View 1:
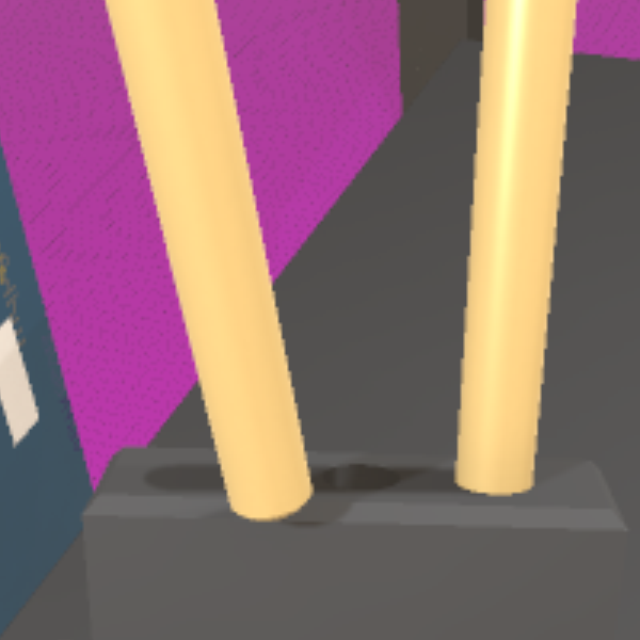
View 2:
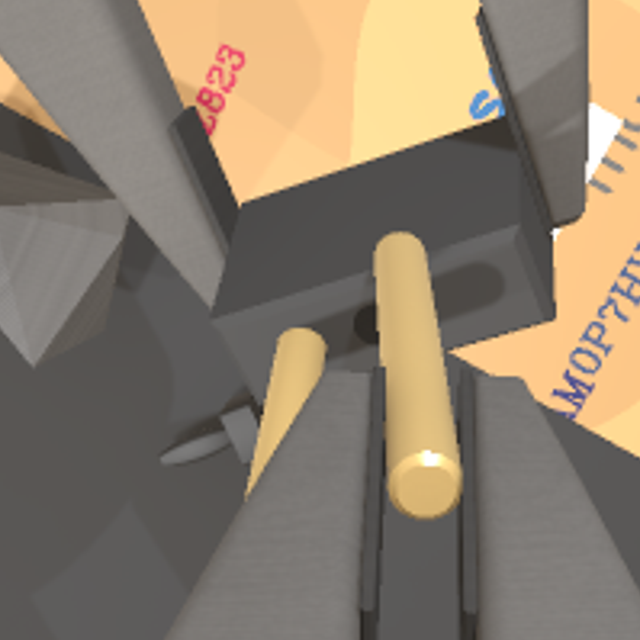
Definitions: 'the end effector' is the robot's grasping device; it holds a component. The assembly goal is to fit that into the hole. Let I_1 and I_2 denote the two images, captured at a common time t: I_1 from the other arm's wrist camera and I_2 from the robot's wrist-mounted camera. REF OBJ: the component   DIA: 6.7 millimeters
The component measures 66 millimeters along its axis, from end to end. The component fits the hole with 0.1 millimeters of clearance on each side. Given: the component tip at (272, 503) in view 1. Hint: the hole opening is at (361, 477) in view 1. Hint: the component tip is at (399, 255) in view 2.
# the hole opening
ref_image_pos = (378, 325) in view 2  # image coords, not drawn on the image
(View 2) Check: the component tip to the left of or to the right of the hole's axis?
Right

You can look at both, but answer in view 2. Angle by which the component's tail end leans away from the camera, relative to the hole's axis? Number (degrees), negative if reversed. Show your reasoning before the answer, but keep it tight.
If it were straight, the component would be seen about 32° from end-on
It's seen about 18° from end-on
Its tail end leans 32 - 18 = 14° nearer to the camera, so its tip points further from the camera
=> -14

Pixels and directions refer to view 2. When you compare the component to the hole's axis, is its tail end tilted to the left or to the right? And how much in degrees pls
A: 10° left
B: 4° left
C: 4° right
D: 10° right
C

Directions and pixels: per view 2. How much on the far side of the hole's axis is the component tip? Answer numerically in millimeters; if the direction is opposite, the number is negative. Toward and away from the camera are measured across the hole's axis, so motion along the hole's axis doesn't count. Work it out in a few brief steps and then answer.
View 2: tip at (399, 255), hole at (378, 325)
View 1: tip at (272, 503), hole at (361, 477)
Let g be the gap along the axis, d the offset away from view 2's camera, and s the offset to the right in view 2
s ≈ 1.8 mm
In view 2 it looks -9.2 mm out along the axis: 0.57 g + 0.82 d - 0.01 s = -9.2
In view 1 it looks -2.3 mm out along the axis: 0.95 g + 0.28 d + 0.15 s = -2.3
Solving: g = 0.7 mm, d = -11.7 mm
=> -11.7

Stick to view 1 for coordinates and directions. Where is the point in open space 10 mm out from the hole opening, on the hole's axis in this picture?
(364, 359)

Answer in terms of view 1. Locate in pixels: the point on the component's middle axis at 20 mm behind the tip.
(217, 257)

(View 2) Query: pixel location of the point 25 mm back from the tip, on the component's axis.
(407, 323)

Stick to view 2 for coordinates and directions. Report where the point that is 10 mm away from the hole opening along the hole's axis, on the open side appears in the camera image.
(373, 369)

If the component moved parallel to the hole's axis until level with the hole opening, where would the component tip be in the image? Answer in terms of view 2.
(400, 252)

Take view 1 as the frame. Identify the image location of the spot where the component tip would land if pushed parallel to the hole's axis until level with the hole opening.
(272, 513)

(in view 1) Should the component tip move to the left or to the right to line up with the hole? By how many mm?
7.3 mm right

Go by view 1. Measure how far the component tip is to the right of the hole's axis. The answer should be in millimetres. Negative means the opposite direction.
-7.3

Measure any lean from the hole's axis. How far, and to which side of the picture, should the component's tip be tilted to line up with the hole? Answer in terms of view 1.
10° to the left
